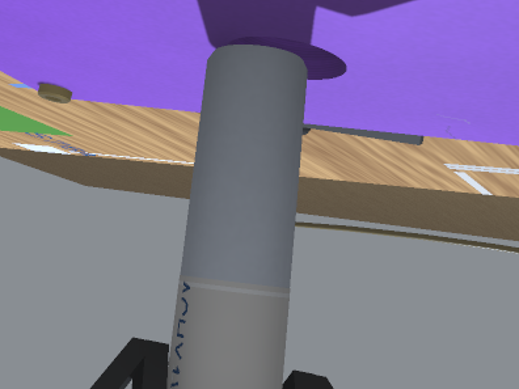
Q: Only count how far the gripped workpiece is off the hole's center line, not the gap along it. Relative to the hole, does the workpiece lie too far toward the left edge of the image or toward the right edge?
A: It lies too far toward the left edge.
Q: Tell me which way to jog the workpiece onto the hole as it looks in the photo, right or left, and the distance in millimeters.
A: Right, 3 millimeters
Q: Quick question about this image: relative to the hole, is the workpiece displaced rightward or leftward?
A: It's displaced leftward.
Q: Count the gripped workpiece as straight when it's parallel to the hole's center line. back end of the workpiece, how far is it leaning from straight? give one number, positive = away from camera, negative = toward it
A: +2°
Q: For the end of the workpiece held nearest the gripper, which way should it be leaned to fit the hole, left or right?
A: left
